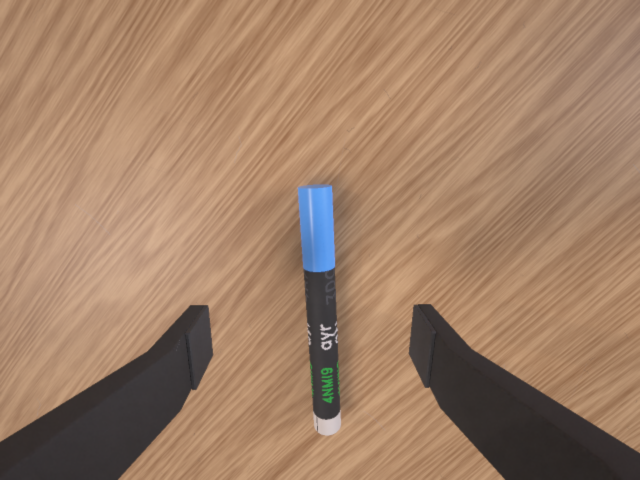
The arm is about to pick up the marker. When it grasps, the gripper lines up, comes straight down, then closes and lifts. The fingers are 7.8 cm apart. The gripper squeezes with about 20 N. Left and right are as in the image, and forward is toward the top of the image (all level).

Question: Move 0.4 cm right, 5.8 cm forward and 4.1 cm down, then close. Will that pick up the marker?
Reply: Yes.
